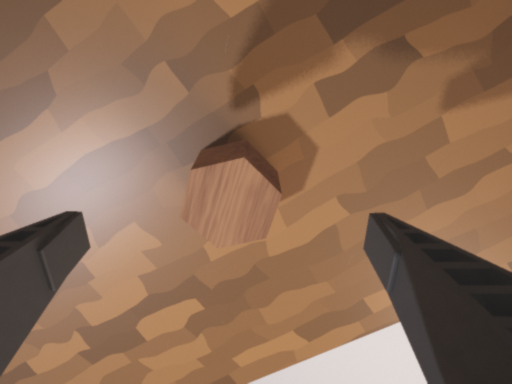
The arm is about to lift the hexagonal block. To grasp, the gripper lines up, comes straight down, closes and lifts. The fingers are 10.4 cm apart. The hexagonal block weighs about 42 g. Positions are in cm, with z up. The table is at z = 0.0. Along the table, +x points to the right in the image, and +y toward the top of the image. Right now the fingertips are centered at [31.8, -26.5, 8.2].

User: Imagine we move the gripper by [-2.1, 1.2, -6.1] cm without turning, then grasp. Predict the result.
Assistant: A finger catches its edge, and pushes it aside.
